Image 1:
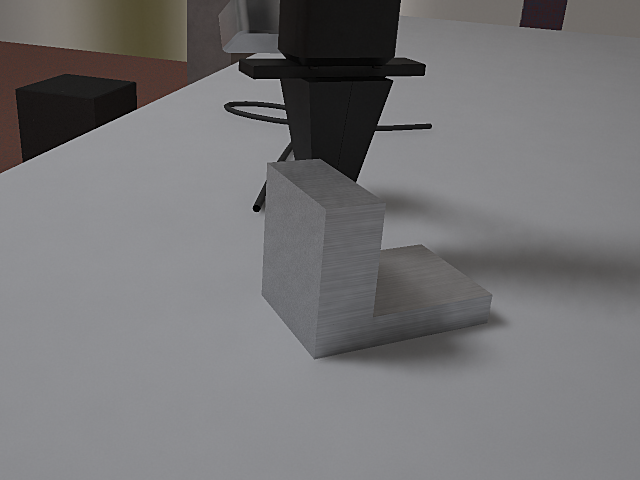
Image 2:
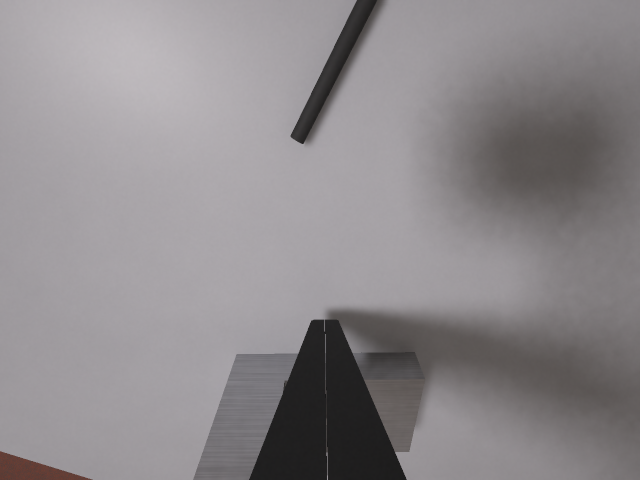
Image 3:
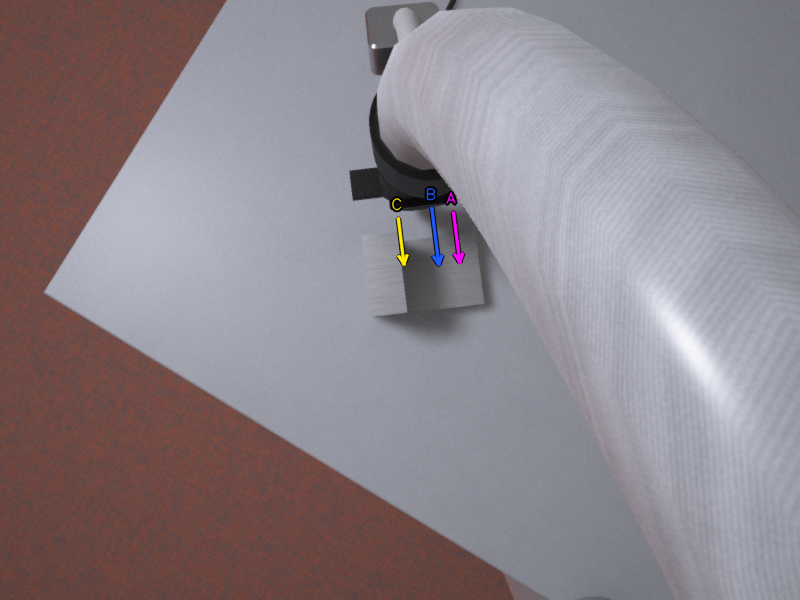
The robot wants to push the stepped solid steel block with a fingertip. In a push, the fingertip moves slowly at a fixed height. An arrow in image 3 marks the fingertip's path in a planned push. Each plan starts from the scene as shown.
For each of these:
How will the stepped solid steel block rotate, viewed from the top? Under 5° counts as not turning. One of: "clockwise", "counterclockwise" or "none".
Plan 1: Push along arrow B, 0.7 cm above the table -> clockwise
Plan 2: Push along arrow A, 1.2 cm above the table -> clockwise
